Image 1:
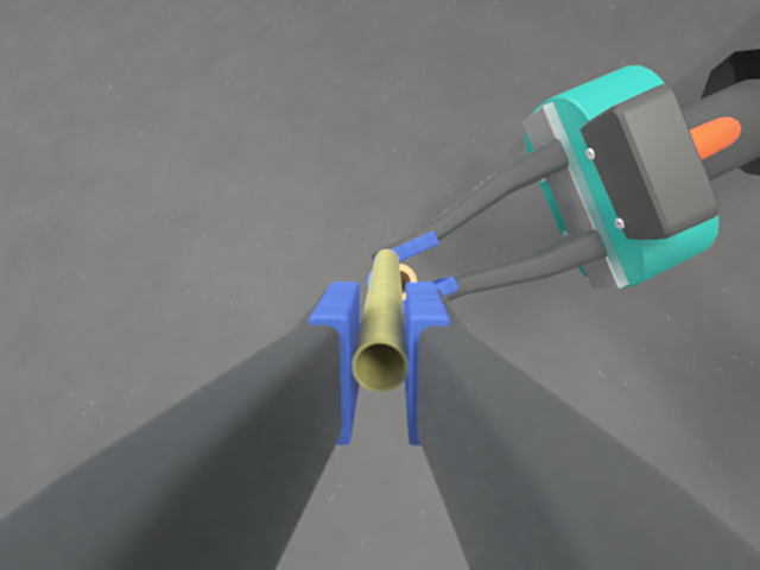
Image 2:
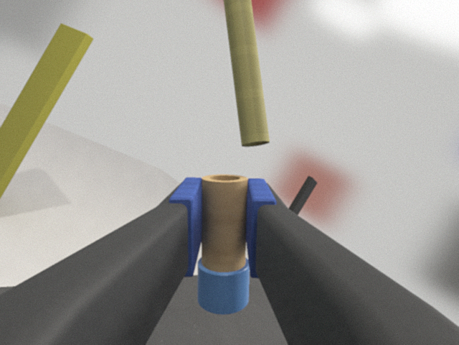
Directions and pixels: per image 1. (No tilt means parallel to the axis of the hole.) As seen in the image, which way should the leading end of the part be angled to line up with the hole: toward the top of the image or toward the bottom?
bottom
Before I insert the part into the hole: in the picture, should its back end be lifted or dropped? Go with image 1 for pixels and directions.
Lifted
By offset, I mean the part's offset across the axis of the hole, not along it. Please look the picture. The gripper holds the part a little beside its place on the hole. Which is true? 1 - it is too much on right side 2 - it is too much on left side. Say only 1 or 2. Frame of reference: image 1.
2
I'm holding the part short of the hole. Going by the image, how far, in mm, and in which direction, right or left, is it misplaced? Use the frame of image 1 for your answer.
6.9 mm, left
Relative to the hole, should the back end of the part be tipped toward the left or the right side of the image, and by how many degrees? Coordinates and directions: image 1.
Toward the right side, 8 degrees
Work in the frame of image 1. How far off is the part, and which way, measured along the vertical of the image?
8.6 mm toward the top
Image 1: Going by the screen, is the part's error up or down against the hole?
The error is up on the screen.
